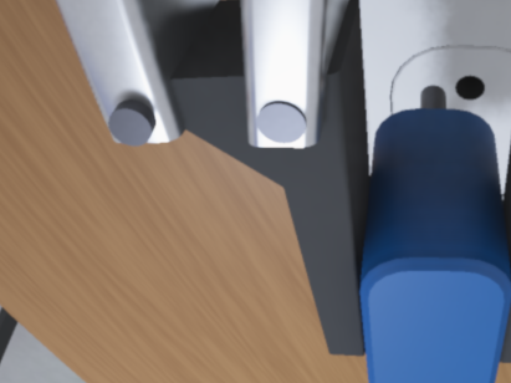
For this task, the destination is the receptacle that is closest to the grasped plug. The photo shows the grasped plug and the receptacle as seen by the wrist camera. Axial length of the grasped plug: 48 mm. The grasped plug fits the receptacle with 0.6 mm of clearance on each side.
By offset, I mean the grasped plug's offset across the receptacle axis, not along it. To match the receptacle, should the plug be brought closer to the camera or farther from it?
Farther
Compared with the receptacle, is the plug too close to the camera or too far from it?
Too close
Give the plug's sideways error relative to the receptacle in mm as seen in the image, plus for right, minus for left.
-6.8 mm
